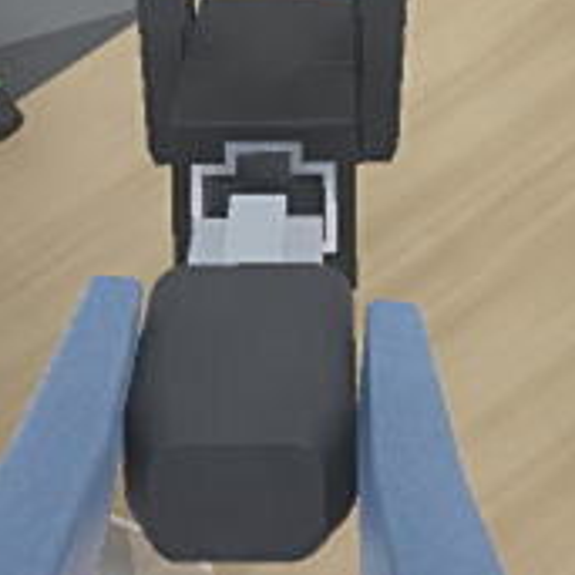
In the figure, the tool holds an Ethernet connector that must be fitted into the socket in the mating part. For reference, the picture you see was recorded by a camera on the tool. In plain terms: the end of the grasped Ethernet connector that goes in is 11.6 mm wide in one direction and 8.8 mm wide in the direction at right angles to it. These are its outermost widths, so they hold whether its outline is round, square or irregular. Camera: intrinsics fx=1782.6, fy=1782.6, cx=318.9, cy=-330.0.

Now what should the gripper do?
It's lined up and straight, so guide it straight in.
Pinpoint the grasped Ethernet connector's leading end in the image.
(259, 250)
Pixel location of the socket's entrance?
(263, 208)
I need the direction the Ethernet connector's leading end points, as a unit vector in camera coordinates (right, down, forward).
[0.01, -0.11, 0.99]
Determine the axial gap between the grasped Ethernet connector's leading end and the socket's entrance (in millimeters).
9.3 mm
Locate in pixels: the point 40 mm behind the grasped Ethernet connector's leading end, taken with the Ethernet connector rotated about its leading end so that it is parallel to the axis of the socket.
(236, 505)
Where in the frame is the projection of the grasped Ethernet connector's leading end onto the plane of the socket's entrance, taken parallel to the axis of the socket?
(263, 208)
